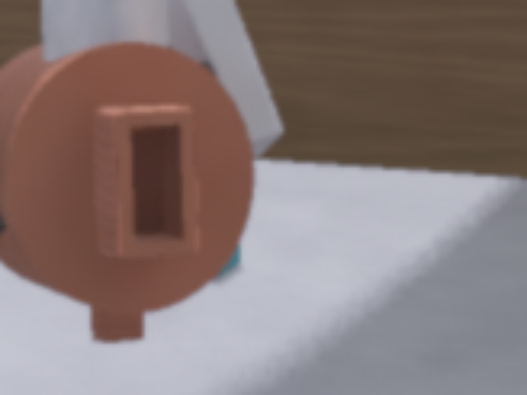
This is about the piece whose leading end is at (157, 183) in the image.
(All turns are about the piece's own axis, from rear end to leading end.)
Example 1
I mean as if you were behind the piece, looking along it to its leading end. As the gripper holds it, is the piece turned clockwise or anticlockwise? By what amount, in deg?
Anticlockwise, 14°

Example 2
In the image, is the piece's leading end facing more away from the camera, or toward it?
Toward

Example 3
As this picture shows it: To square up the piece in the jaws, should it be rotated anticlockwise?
Yes
